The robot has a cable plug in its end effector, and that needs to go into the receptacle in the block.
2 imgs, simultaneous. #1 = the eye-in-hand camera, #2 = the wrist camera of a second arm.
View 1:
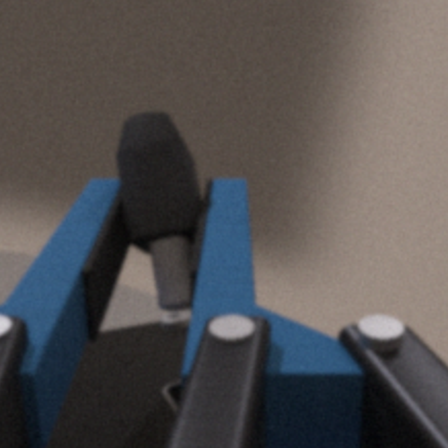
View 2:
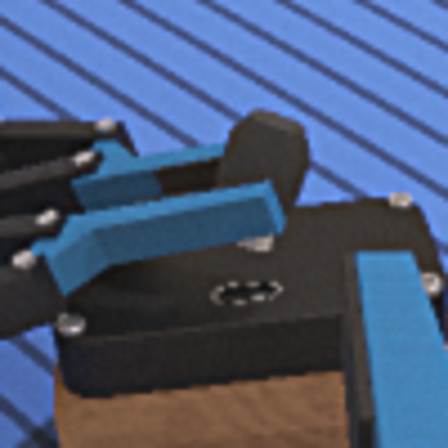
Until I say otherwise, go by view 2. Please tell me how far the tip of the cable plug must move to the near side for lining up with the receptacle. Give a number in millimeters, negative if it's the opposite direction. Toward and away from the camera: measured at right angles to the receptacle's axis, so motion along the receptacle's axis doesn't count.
0
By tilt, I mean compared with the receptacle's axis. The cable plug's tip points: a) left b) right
a
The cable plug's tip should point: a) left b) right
b
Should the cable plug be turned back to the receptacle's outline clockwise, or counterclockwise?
counterclockwise
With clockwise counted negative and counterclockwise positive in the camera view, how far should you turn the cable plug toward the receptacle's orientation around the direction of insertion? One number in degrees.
+20°
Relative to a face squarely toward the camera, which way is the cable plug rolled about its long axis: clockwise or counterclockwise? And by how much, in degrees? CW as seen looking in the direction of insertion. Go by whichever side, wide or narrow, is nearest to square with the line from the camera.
Unclear from this view: somewhere between 25° clockwise and 8° counterclockwise. A closer look or another angle would help.
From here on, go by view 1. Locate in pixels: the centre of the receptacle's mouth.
(192, 396)
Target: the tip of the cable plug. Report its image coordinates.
(183, 307)
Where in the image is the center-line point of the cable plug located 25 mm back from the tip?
(155, 153)
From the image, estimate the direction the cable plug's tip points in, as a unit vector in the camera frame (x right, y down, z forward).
[0.19, 0.96, -0.18]
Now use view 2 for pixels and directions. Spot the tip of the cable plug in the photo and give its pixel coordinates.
(241, 238)
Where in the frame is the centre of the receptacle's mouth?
(246, 292)
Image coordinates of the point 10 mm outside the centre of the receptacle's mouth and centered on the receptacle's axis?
(242, 255)
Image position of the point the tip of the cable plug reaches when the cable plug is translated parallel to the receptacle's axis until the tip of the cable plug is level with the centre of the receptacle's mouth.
(247, 292)
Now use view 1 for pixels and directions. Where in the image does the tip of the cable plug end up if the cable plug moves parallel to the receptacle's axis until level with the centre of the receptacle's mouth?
(192, 396)
